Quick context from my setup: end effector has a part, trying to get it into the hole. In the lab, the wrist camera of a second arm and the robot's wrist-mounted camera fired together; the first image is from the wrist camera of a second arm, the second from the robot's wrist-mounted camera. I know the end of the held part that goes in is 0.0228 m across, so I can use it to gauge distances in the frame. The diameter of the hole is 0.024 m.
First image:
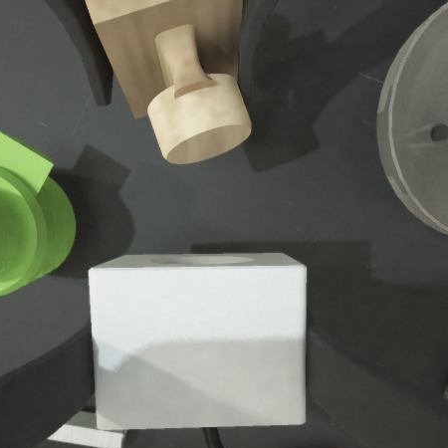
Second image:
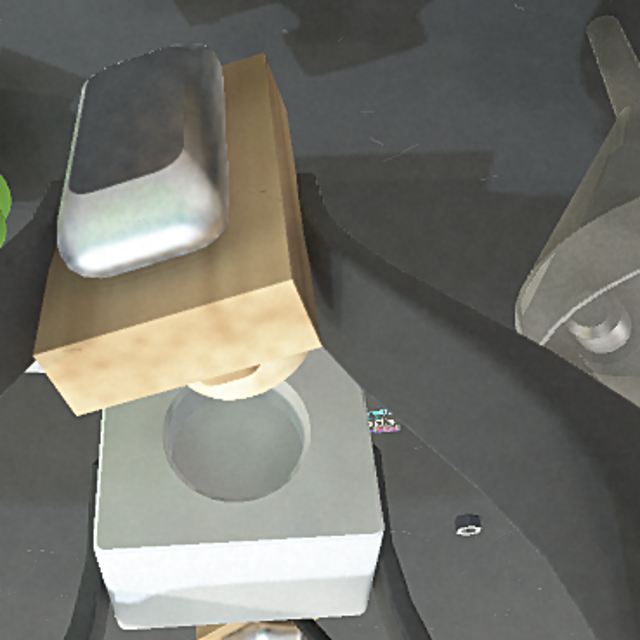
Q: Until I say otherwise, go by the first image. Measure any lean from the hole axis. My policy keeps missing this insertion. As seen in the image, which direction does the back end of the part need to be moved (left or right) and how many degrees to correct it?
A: Right, 18 degrees
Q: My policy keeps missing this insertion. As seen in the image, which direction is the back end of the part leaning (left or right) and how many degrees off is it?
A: Left, 18 degrees
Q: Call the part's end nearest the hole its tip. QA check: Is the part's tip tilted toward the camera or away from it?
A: The tip is tilted 10° toward the camera.
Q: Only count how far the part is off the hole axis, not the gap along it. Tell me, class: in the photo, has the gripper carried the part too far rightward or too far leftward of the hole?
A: It has carried it too far rightward.
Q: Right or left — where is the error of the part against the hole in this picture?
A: Right
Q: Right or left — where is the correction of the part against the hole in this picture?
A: Left
